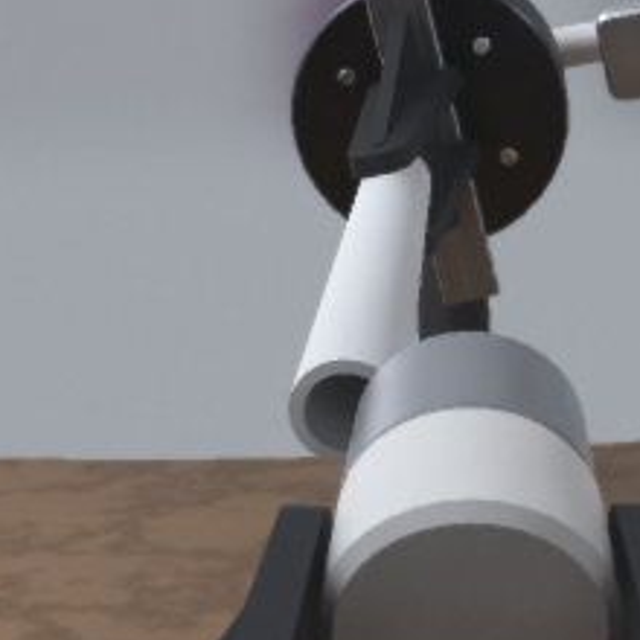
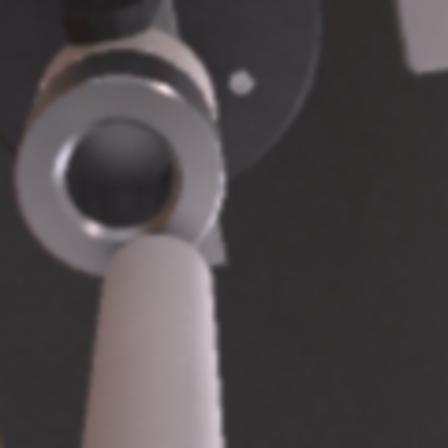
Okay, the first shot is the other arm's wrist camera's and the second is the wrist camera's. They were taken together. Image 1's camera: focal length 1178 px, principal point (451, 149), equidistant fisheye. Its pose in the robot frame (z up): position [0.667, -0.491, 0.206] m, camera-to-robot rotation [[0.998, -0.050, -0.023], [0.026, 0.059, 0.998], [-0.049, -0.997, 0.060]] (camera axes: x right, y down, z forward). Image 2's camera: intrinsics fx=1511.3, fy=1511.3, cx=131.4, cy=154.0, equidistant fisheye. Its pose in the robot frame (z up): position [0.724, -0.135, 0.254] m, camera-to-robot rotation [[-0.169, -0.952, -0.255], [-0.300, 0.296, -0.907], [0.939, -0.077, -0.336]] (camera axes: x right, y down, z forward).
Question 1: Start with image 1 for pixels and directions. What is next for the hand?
Move the grasped part 16.7 mm to the right. Then push it straight in.
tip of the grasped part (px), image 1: (346, 413)
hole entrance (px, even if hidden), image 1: (469, 436)
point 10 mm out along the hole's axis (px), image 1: (469, 404)
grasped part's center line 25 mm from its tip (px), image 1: (361, 343)
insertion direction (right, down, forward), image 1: [-0.01, 0.23, -0.97]
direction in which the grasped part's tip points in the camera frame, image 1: [-0.01, 0.22, -0.98]
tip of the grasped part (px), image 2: (157, 285)
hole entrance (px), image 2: (118, 179)
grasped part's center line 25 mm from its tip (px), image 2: (155, 350)
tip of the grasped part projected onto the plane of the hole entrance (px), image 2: (157, 280)
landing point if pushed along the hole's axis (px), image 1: (345, 421)
